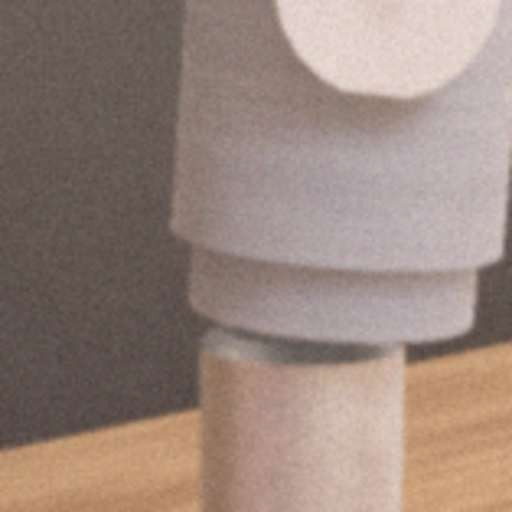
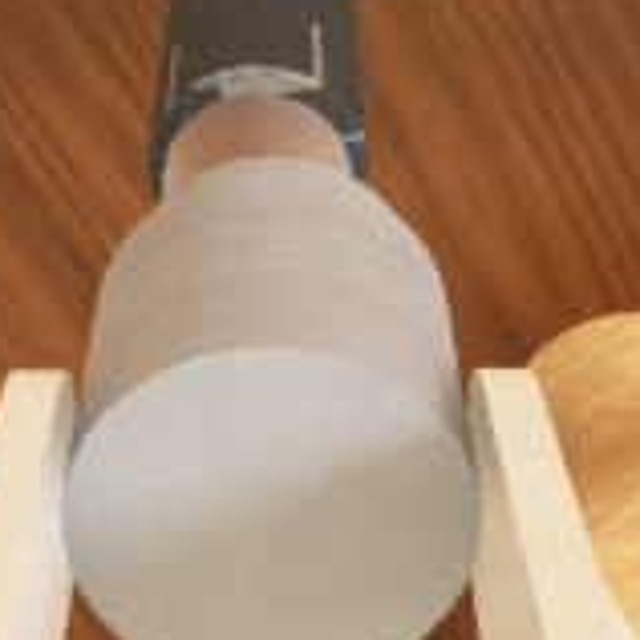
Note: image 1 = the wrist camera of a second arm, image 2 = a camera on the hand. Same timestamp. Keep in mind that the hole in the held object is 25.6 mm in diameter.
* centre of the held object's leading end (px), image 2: (272, 284)
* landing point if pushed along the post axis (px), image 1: (330, 330)
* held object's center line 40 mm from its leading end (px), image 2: (271, 516)
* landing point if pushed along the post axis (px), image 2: (272, 274)
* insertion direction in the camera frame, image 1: [-0.01, 0.98, 0.18]
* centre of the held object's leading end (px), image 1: (330, 312)
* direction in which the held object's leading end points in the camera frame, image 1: [-0.08, 0.98, 0.18]
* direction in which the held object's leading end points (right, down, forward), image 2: [0.00, -0.38, 0.93]
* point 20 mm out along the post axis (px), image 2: (252, 410)
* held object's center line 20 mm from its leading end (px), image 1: (344, 140)
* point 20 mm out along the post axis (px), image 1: (303, 155)
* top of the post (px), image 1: (302, 326)

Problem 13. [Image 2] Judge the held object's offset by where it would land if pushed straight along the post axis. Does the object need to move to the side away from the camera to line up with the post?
Yes

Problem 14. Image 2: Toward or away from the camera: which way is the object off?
Toward the camera

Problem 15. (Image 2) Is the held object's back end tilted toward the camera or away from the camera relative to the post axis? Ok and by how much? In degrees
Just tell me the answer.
toward, 4°

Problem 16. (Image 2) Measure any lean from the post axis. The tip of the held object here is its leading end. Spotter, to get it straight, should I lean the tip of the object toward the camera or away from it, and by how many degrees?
Toward the camera, 4°
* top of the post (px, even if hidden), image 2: (254, 296)

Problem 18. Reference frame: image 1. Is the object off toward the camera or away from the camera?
toward the camera

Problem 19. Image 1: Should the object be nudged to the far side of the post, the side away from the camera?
Yes
